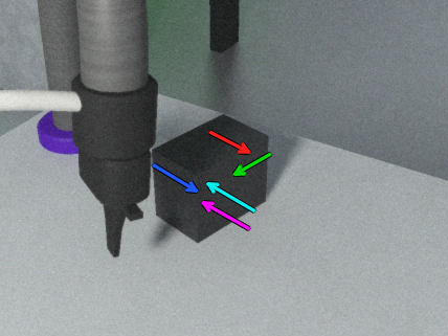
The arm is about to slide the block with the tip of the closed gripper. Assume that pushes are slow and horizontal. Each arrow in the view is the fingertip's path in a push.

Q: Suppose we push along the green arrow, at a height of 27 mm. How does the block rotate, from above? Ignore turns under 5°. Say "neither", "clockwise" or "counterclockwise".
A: neither
